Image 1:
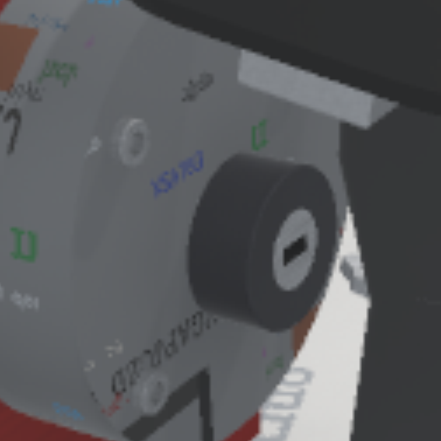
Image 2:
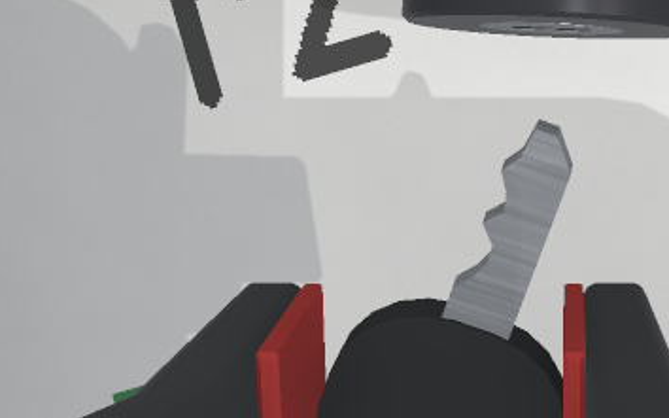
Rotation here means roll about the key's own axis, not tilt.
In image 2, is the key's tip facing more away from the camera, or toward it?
Toward
